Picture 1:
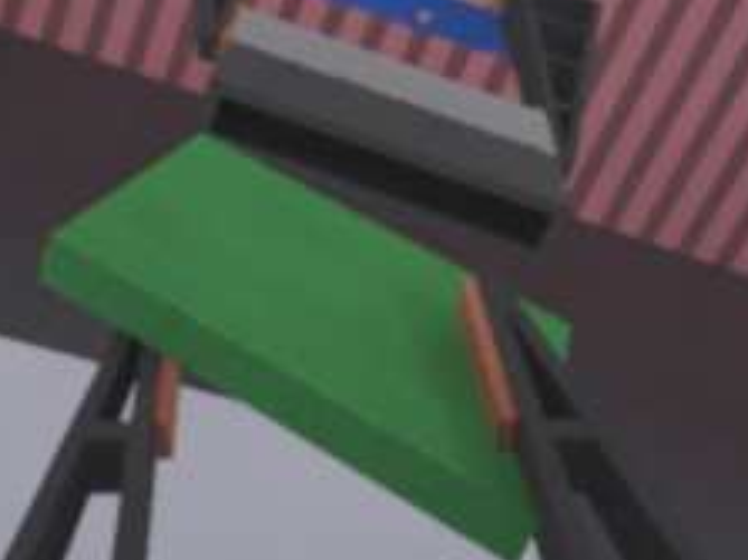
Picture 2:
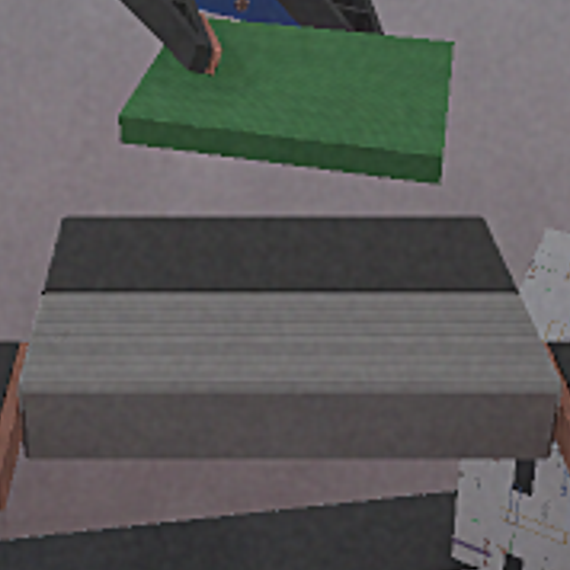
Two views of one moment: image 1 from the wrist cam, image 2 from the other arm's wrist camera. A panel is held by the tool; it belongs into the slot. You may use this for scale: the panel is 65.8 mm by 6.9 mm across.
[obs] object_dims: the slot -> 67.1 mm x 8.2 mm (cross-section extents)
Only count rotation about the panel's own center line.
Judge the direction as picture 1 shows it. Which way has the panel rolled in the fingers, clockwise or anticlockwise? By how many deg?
Clockwise, 21°
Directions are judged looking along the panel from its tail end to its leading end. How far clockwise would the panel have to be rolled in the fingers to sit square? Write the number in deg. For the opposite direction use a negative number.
-21
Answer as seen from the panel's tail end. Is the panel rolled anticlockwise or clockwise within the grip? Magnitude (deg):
Clockwise, 21°
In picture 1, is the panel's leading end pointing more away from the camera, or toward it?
Away
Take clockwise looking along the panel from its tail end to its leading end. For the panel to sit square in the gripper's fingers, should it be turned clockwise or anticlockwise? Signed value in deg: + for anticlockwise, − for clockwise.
21
